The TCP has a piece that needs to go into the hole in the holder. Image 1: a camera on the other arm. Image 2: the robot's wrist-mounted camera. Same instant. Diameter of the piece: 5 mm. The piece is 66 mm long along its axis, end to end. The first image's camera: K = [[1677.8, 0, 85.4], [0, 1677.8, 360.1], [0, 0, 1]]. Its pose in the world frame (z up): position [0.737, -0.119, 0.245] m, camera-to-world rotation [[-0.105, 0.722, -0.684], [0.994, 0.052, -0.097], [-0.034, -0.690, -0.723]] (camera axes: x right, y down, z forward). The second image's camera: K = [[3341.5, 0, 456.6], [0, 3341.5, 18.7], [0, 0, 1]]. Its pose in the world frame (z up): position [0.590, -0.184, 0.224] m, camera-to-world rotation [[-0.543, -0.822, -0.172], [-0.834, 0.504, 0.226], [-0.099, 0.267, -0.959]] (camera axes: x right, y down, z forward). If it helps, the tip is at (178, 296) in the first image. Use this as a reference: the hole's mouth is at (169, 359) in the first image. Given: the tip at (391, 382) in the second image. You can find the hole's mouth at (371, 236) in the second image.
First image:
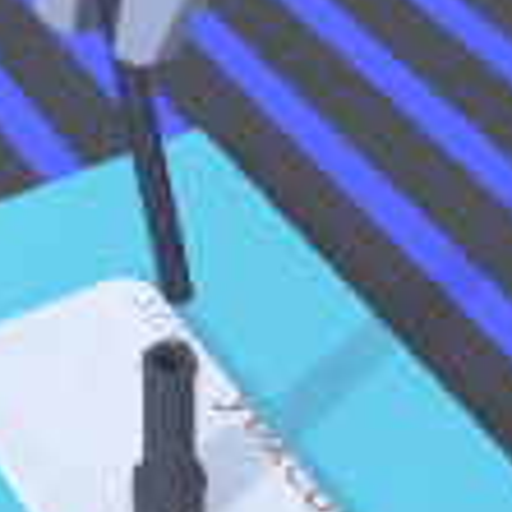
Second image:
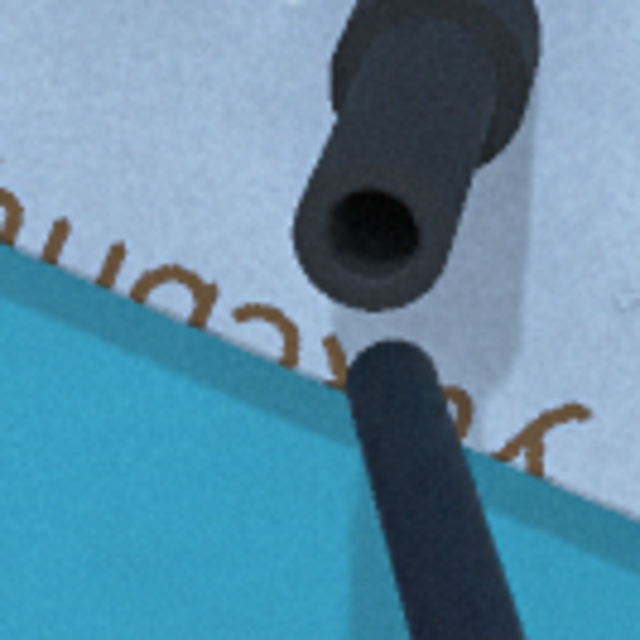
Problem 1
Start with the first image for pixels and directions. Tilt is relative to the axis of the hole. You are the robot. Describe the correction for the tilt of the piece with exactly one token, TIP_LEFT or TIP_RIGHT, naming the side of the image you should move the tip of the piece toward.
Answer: TIP_LEFT
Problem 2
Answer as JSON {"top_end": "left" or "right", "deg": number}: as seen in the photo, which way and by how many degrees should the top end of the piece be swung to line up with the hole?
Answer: {"top_end": "right", "deg": 10}
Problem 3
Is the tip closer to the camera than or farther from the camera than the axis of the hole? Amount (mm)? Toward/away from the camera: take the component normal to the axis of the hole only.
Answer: farther, 5 mm
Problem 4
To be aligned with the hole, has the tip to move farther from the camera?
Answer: no
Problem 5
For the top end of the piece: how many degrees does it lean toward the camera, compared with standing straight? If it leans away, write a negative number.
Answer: -9°
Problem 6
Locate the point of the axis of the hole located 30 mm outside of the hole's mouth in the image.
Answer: (169, 219)
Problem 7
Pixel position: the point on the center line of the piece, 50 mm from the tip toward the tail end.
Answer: (118, 14)
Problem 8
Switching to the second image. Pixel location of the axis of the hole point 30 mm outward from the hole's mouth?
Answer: (292, 445)
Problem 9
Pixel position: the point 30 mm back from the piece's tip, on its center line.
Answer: (467, 636)
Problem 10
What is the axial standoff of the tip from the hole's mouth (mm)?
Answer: 9 mm
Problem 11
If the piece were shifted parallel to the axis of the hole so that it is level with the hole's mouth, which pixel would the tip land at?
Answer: (410, 324)
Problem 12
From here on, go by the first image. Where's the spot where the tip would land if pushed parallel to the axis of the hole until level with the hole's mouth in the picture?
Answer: (178, 335)
